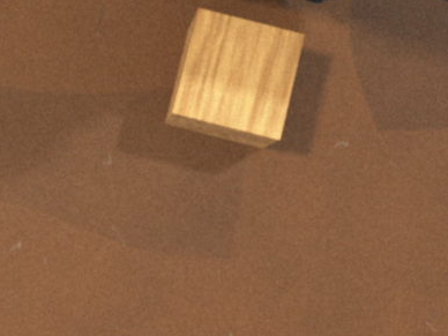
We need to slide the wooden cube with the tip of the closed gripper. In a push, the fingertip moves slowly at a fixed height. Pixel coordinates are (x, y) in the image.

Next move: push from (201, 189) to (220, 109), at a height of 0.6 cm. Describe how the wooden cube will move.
It slides along with almost no turn.
